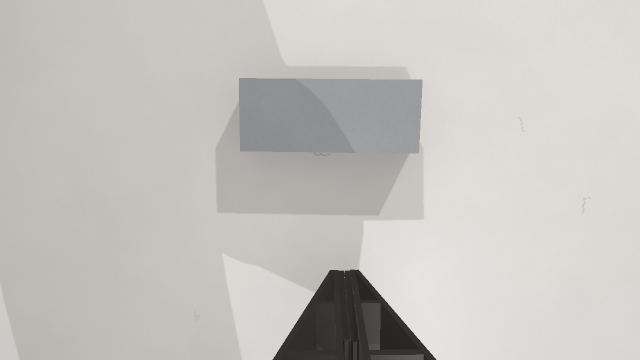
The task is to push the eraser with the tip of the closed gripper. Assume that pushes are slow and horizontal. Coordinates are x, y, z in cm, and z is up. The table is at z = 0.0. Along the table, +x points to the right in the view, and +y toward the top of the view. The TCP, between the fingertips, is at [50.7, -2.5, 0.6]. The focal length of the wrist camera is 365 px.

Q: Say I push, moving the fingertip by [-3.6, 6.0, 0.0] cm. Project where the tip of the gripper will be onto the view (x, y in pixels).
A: [243, 125]

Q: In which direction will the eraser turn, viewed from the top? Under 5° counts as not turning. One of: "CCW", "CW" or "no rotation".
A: CW

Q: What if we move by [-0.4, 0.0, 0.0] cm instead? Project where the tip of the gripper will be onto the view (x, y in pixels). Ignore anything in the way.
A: [335, 289]
